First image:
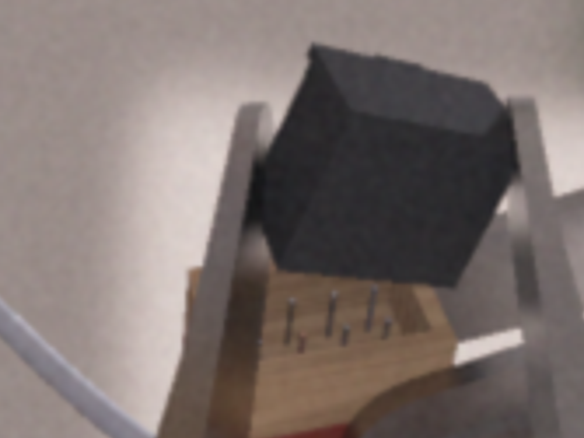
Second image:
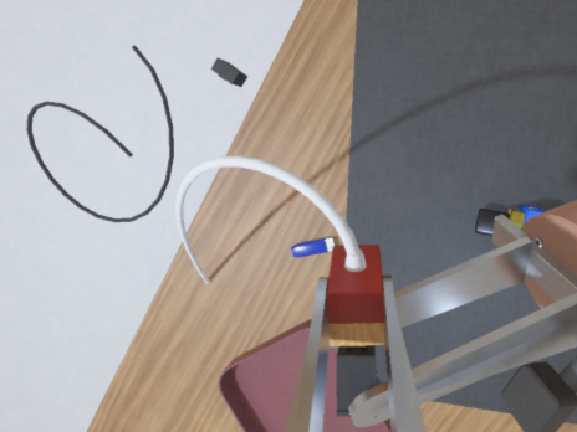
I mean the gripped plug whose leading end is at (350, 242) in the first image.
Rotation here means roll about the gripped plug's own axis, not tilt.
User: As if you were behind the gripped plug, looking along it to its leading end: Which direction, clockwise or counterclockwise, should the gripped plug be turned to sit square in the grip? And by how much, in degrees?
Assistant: clockwise, 25 degrees
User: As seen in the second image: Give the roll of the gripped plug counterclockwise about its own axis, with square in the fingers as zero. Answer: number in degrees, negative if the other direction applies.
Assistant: -25
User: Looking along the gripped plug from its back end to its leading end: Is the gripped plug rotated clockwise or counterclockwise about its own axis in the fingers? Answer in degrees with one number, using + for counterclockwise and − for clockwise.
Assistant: 25
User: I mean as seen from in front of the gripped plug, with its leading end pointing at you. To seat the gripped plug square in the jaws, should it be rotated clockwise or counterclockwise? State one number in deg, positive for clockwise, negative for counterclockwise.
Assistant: -25
